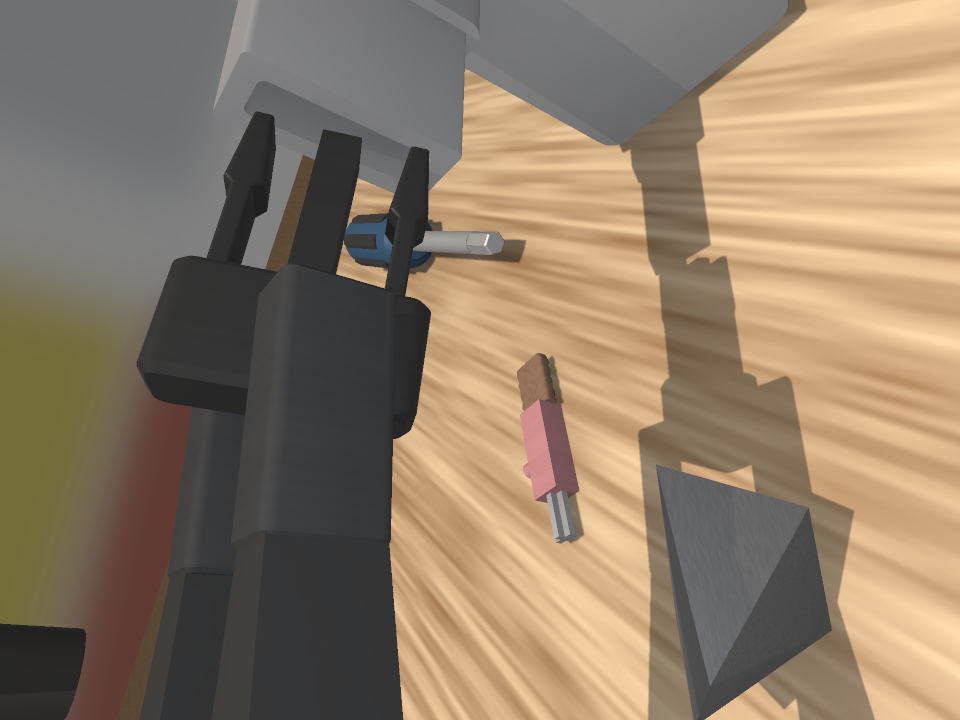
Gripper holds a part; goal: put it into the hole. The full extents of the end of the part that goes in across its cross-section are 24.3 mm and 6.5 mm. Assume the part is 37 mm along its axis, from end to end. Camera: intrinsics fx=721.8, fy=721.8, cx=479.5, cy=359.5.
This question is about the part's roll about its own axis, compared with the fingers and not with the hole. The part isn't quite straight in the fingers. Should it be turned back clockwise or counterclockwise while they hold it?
It should be turned back clockwise, 23 degrees.
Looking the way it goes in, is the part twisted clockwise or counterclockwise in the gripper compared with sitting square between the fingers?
It's twisted counterclockwise in the gripper.
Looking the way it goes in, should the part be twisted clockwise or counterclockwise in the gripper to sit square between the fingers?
It should be twisted clockwise in the gripper.
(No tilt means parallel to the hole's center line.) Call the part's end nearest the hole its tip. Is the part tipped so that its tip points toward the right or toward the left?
Its tip points toward the right.
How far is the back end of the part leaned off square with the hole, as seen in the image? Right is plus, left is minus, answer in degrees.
-5°
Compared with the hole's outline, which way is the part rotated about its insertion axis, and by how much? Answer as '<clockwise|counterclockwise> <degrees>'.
counterclockwise 23
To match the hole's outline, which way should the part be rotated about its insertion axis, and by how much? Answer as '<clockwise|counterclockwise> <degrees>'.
clockwise 23
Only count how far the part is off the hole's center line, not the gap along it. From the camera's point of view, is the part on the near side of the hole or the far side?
The near side.
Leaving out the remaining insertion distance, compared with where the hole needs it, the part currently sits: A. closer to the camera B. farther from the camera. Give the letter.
A
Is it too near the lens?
Yes
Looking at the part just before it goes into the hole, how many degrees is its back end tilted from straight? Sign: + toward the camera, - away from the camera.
+2°
